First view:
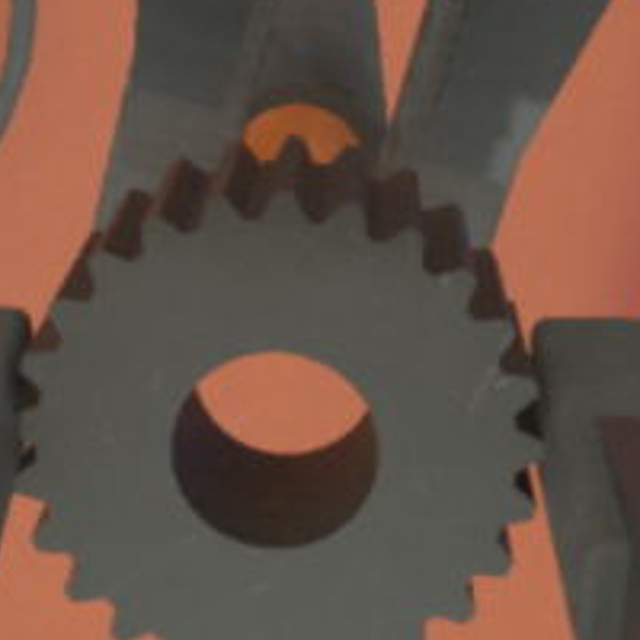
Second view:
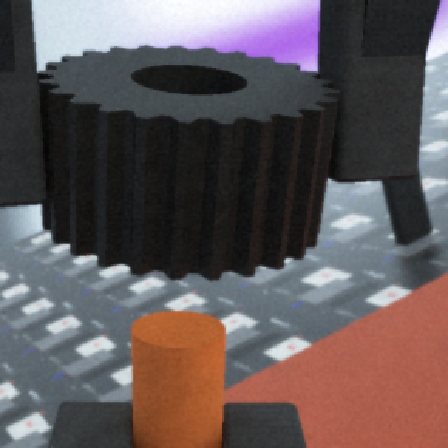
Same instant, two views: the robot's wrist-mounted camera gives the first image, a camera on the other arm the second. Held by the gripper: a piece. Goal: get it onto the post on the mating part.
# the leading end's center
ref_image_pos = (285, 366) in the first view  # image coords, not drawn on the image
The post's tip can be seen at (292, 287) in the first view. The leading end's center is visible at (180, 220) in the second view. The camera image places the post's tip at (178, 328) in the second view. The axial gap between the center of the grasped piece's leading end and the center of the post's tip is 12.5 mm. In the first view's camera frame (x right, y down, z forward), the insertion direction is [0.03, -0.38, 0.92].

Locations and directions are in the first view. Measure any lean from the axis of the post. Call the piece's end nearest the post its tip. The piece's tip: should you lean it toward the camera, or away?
toward

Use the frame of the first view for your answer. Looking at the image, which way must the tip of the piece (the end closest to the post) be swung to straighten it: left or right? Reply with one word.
left

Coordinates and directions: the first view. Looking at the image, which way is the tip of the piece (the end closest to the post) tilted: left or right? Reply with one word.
right
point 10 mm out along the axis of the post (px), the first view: (290, 347)
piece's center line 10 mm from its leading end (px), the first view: (278, 422)
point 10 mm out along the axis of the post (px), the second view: (179, 243)
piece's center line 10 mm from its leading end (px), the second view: (186, 127)
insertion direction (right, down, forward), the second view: [-0.01, 0.90, 0.44]
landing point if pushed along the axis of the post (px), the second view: (179, 327)
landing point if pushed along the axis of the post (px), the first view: (289, 290)
